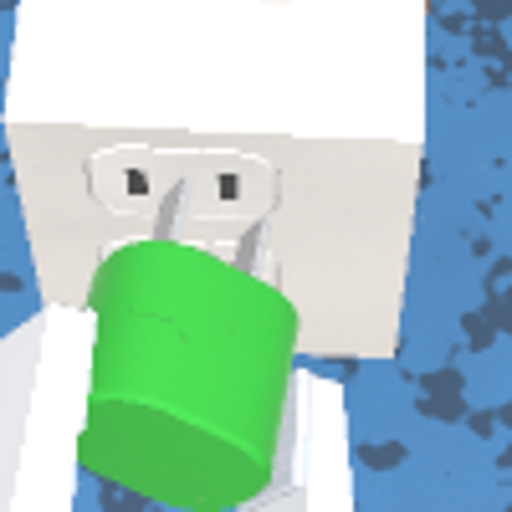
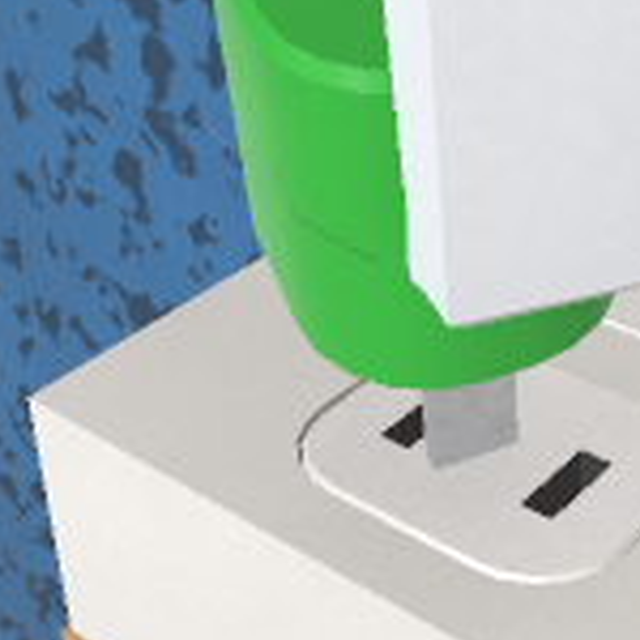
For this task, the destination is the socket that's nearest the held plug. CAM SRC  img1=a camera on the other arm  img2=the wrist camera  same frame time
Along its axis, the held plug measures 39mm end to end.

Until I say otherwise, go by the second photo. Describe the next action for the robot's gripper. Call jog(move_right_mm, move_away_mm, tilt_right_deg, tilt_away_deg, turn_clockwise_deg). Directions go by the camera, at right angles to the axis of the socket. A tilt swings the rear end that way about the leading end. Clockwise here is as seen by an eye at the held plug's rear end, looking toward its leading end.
jog(3.9, -3.2, 2, 13, -31)
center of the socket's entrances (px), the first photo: [183, 184]
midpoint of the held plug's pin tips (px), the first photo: [217, 206]
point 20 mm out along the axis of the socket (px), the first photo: [171, 320]
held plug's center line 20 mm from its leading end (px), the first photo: [190, 328]
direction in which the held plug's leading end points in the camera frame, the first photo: [0.17, -0.70, 0.70]
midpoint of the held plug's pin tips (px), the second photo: [439, 389]
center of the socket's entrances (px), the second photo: [494, 449]
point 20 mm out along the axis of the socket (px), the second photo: [493, 208]
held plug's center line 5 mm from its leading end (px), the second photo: [436, 342]
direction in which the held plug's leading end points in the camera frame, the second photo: [0.06, 0.74, 0.67]
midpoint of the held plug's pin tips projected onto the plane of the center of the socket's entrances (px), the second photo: [440, 422]
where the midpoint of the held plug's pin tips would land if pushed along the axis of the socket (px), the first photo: [219, 186]
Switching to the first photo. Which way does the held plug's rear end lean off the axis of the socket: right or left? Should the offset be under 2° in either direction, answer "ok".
left
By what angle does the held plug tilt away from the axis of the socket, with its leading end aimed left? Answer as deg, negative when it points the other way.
-7
